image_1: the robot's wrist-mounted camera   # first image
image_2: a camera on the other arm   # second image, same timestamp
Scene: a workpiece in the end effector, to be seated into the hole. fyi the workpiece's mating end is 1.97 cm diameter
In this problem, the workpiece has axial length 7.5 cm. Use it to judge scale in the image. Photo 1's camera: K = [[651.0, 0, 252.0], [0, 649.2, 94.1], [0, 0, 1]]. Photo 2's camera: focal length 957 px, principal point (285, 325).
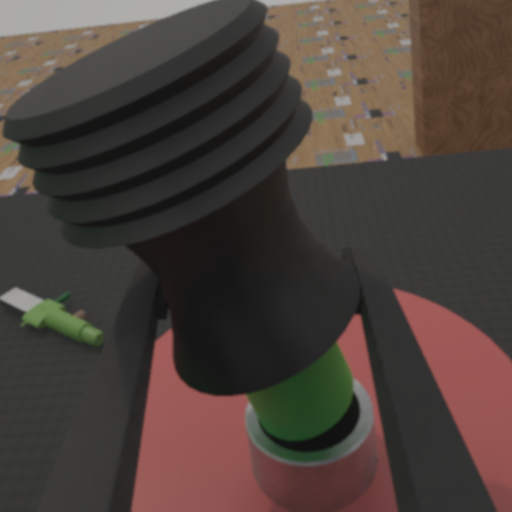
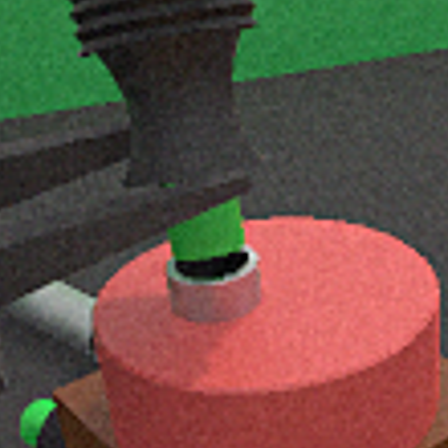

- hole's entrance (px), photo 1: (308, 409)
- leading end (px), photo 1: (307, 397)
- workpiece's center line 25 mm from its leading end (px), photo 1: (255, 296)
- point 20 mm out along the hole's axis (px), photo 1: (298, 323)
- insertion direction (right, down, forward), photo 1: [0.12, 0.94, 0.31]
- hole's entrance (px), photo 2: (211, 261)
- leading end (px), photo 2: (209, 251)
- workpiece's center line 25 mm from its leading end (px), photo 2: (191, 156)
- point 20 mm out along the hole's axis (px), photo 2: (201, 191)
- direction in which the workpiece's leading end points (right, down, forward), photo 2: [0.17, 0.95, 0.25]
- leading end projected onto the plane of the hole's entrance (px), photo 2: (210, 261)
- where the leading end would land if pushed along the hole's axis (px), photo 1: (308, 409)
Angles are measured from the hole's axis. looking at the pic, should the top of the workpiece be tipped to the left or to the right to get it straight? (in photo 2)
right
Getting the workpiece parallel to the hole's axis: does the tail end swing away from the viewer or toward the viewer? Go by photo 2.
toward
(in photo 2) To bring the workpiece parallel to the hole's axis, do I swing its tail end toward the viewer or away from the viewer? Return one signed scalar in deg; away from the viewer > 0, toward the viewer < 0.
-16
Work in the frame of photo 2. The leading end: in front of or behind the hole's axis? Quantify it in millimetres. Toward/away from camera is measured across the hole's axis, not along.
0.0 mm
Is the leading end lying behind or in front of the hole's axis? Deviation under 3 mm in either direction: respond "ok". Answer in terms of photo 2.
ok
